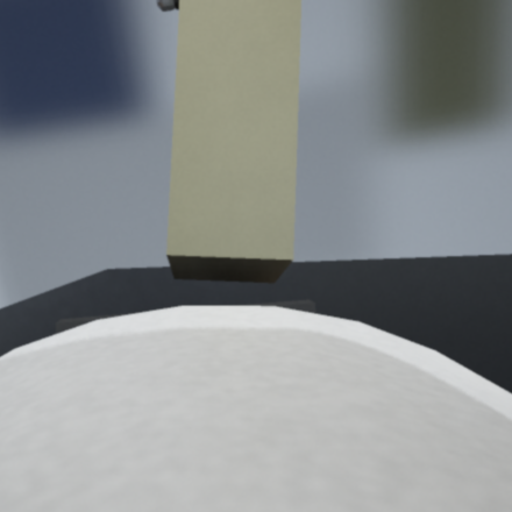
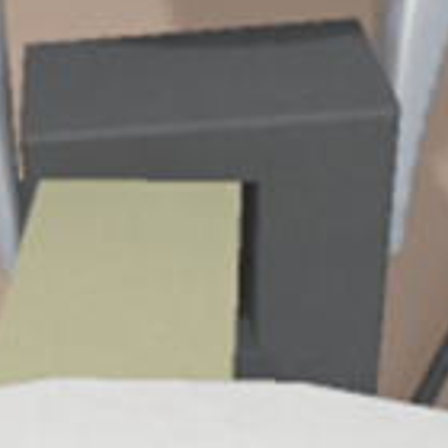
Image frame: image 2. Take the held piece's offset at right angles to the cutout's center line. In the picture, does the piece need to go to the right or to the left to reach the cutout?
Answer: It needs to go to the right.

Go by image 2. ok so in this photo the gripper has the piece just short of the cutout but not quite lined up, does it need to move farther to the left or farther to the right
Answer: farther to the right

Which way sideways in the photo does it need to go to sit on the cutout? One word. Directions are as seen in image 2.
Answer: right

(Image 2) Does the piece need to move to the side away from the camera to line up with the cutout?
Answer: Yes

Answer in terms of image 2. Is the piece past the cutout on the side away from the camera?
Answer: No

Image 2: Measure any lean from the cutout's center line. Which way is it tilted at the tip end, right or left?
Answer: right
